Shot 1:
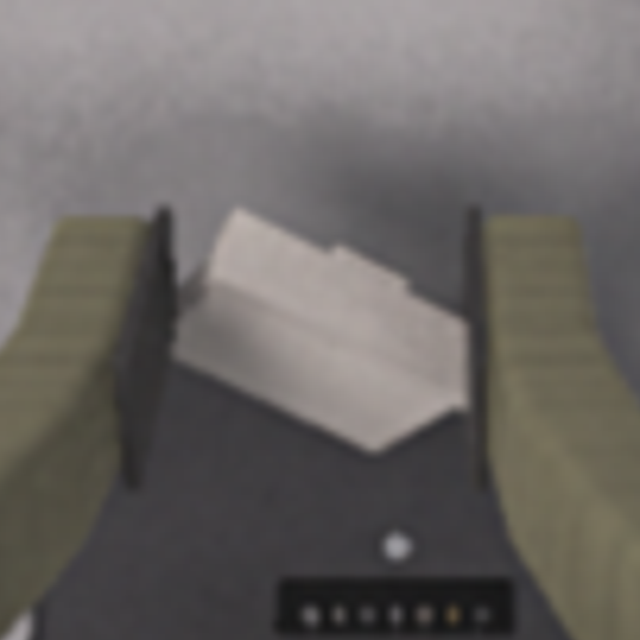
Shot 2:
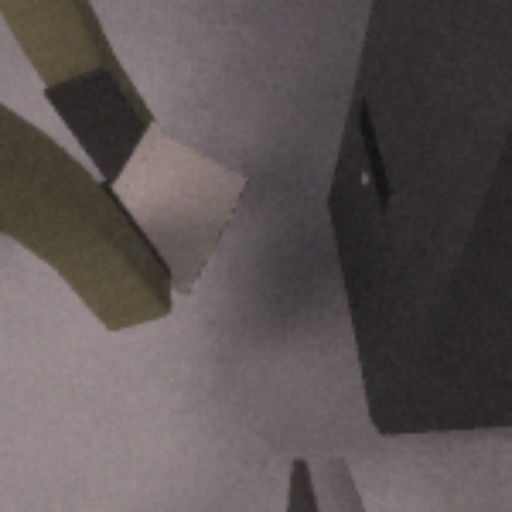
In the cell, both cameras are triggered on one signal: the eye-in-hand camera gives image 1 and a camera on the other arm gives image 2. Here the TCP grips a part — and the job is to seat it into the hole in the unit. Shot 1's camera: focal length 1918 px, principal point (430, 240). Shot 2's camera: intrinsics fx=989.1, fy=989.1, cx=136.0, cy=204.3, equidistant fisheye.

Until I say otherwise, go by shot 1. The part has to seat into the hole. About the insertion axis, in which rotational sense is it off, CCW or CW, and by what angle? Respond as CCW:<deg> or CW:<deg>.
CW:15
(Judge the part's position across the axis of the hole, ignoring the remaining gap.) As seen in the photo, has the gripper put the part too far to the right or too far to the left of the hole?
It has put it too far to the left.
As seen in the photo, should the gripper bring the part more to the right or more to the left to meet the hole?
It should bring it more to the right.
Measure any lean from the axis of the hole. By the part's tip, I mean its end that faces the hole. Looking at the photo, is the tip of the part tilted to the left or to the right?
To the left.
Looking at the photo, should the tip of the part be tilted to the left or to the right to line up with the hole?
To the right.
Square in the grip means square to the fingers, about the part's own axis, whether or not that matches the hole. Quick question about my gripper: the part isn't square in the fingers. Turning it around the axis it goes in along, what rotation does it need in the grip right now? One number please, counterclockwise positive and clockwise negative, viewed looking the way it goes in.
18°
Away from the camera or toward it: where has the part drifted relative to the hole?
Away from it
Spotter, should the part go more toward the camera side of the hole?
Yes
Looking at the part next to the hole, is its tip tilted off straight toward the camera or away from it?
Its tip is tilted off away from the camera.
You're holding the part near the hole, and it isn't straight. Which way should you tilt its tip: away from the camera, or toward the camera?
toward
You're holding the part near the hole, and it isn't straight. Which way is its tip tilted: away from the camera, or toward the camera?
away
